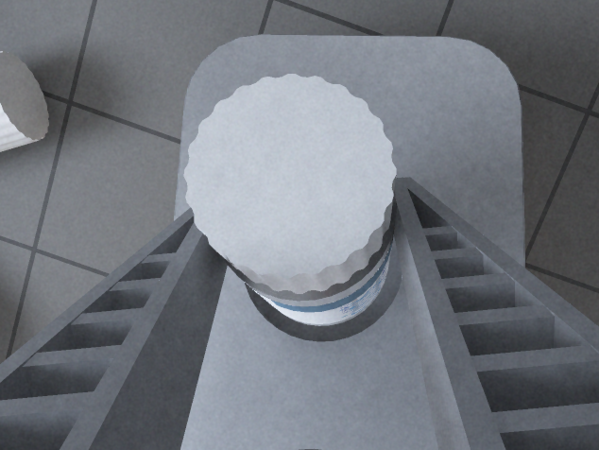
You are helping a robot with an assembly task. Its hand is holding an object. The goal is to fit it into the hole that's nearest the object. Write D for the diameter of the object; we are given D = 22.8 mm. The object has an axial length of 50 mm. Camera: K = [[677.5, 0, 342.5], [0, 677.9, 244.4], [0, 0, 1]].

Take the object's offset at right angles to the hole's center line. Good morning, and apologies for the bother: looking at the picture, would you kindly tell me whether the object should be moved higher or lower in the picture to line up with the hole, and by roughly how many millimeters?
Higher, by 2.1 mm
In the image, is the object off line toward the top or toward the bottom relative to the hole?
Toward the bottom
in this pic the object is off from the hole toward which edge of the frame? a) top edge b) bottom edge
b
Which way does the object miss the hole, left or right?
right
